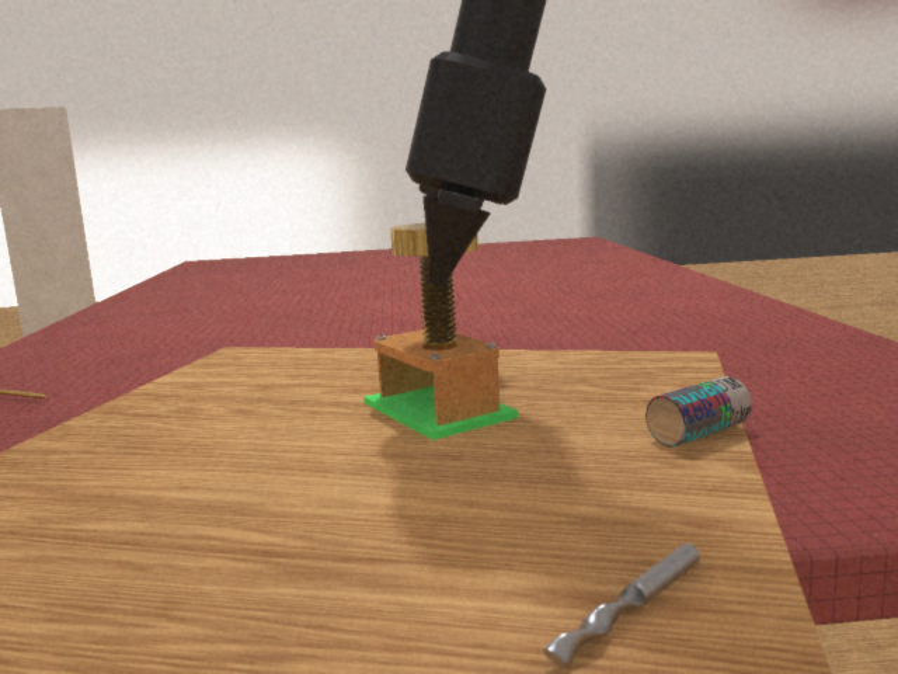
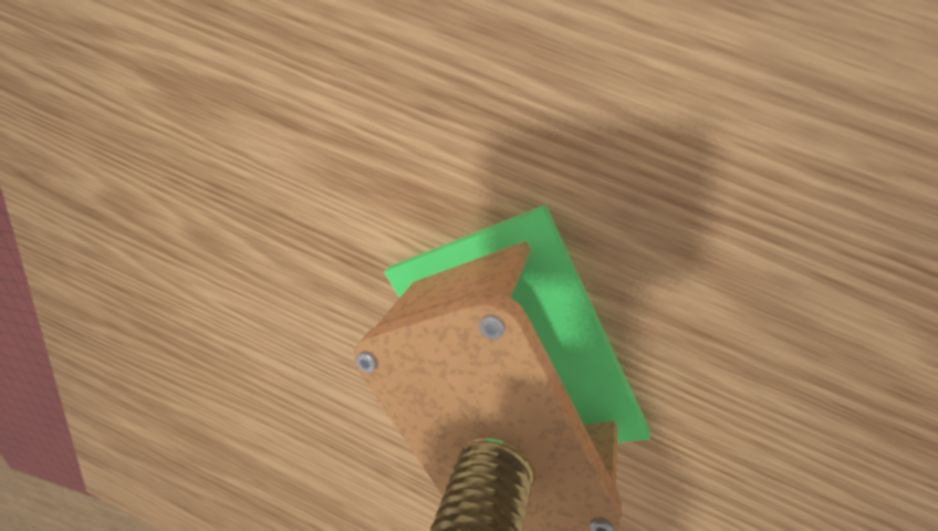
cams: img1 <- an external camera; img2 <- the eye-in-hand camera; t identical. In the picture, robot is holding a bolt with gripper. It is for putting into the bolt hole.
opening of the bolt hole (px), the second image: [496, 467]
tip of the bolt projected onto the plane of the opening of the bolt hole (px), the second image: [497, 461]
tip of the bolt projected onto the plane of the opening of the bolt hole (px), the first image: [440, 344]
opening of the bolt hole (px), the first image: [440, 345]
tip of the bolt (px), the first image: [440, 341]
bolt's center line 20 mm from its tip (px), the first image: [438, 307]
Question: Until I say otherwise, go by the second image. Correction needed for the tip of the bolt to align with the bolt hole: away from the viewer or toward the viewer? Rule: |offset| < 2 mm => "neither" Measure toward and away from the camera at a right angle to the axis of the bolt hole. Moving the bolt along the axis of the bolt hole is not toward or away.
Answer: away
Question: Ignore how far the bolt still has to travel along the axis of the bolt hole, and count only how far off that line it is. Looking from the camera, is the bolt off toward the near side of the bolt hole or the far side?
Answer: Near side
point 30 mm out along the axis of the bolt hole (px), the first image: [437, 293]
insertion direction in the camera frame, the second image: [0.30, -0.45, 0.84]
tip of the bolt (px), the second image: [495, 466]
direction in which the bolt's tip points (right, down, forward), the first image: [0.05, 0.97, 0.22]
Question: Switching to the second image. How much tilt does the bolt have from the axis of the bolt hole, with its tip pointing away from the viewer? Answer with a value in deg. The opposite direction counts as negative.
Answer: 0
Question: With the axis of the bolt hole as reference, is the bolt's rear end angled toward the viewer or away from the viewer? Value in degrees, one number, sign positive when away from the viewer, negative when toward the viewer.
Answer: 0
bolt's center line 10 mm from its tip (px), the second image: [485, 501]
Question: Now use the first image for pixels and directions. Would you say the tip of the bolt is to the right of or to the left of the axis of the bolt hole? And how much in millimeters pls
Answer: right, 0.1 mm
